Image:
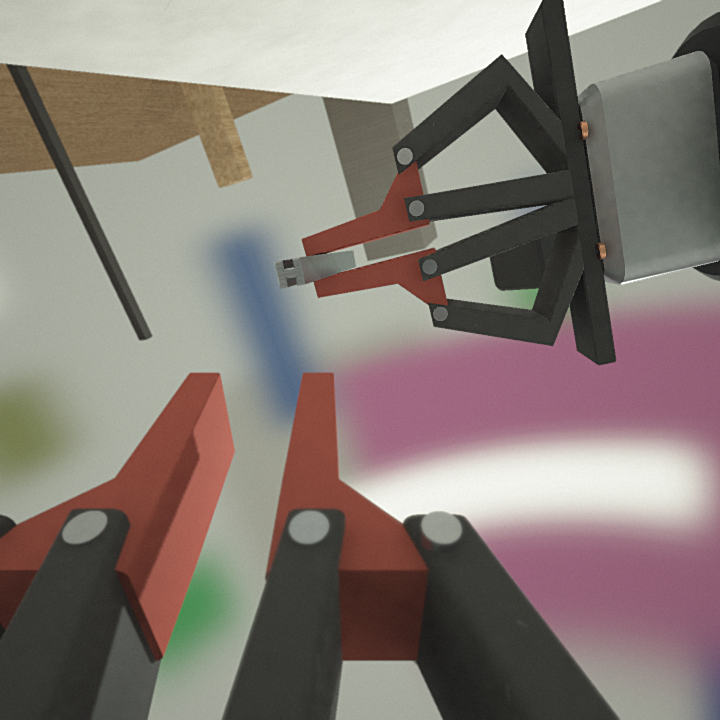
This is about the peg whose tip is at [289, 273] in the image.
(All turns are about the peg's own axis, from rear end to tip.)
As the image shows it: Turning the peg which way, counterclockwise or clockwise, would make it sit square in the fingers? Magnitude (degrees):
counterclockwise, 5°
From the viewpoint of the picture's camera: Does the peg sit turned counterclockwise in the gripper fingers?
no
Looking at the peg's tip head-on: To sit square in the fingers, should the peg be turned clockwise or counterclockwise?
counterclockwise
